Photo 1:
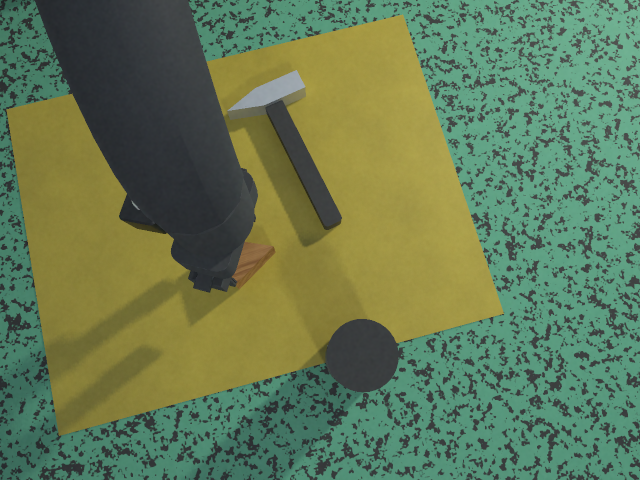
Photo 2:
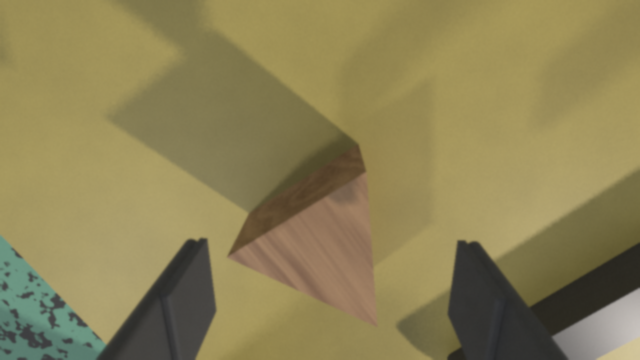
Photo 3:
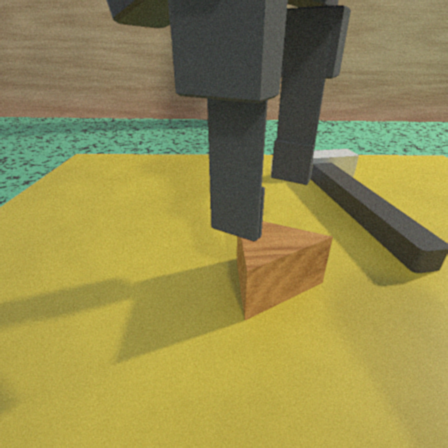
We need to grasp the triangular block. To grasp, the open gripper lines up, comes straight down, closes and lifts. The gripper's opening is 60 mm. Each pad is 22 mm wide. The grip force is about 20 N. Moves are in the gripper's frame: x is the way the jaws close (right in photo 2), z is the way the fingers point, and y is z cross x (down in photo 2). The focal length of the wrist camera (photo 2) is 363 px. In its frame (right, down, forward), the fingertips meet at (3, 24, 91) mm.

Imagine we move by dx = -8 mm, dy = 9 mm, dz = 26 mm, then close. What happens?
It's held firmly, and lifts cleanly.
